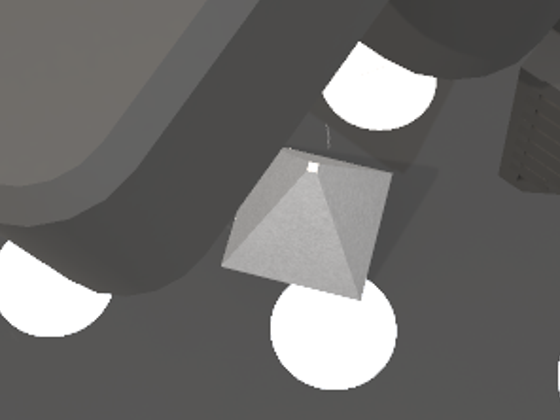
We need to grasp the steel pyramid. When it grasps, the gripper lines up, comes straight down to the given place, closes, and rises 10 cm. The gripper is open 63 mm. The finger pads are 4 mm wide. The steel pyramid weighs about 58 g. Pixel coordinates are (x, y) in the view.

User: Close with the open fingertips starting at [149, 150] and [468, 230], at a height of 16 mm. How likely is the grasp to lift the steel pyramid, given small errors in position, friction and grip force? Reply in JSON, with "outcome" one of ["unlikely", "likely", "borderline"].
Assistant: {"outcome": "borderline"}
